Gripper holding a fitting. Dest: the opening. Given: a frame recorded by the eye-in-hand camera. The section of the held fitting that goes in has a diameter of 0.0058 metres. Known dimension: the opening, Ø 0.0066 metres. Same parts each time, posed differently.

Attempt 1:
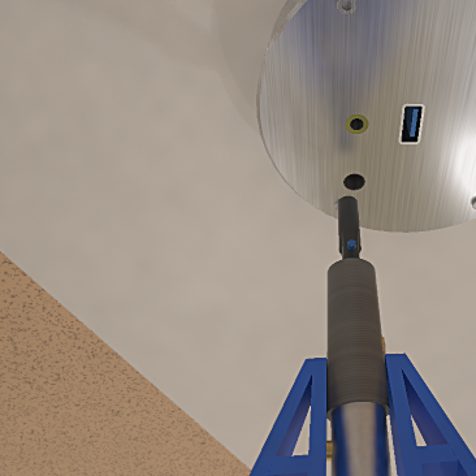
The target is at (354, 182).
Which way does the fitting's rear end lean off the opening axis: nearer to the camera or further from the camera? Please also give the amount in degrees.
Further, 2.5°
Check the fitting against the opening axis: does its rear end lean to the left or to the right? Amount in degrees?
0.0°

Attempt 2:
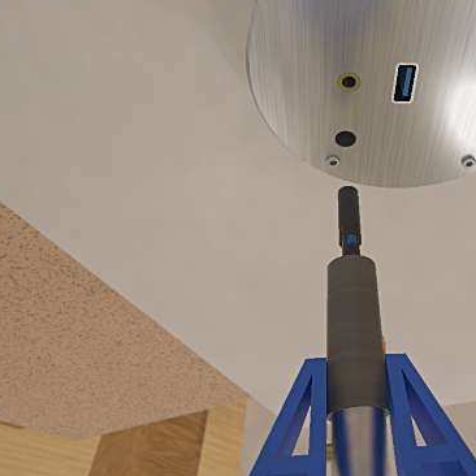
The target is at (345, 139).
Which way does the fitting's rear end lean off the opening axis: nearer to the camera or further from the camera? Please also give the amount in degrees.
0.0°
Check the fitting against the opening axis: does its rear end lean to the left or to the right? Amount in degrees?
0.0°

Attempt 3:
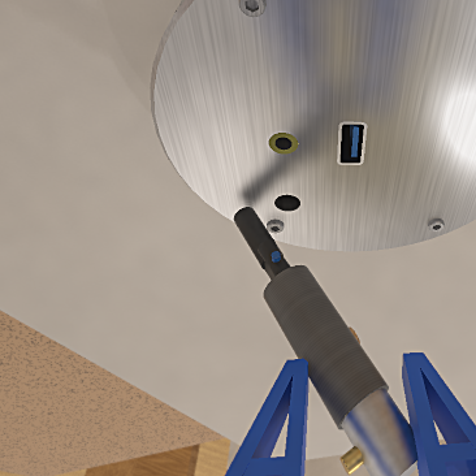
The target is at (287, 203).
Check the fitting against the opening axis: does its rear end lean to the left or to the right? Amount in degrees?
Right, 30.7°

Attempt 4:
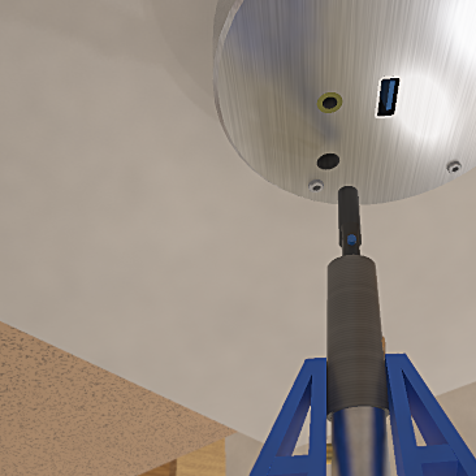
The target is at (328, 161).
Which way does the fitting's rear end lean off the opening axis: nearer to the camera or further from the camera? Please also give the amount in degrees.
Nearer, 2.2°
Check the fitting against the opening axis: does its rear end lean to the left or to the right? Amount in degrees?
Left, 10.3°
